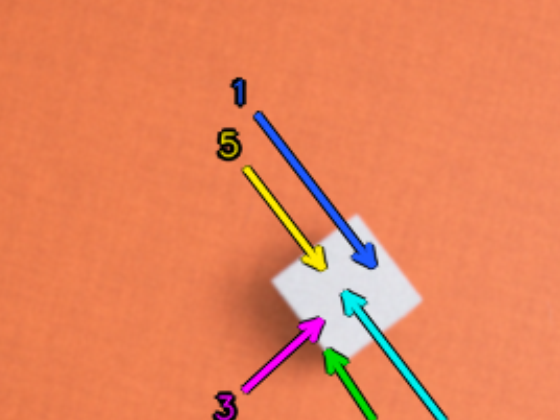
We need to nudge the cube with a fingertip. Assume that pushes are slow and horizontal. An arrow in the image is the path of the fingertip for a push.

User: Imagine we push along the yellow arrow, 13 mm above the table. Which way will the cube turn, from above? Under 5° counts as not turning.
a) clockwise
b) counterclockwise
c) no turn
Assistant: c
